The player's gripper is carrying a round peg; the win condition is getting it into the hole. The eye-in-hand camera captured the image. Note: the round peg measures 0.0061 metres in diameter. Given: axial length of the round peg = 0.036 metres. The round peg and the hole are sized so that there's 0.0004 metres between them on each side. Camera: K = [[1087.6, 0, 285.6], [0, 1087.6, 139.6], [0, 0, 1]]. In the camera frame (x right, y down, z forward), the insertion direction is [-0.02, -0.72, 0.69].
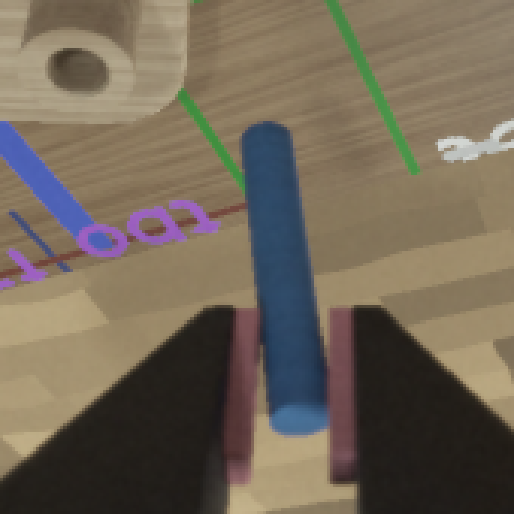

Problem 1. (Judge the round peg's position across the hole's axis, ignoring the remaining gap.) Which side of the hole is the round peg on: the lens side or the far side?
the far side
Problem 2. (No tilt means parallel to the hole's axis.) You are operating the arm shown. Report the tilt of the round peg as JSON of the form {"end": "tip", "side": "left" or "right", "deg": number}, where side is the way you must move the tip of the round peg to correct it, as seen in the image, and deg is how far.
{"end": "tip", "side": "right", "deg": 4.9}
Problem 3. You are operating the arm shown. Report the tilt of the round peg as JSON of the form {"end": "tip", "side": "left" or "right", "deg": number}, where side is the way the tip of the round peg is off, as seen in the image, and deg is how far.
{"end": "tip", "side": "left", "deg": 4.9}
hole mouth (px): (76, 73)
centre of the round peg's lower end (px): (266, 140)
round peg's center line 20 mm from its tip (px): (283, 279)
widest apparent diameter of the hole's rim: 62 px
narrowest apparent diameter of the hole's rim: 44 px
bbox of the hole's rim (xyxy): [45, 50, 106, 95]
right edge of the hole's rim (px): (106, 76)
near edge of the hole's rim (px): (76, 50)
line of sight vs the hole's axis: 43.5 degrees
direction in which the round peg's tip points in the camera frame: [-0.10, -0.71, 0.69]
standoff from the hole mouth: 5 mm
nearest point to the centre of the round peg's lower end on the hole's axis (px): (70, 105)
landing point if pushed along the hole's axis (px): (266, 108)
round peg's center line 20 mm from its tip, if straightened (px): (266, 280)
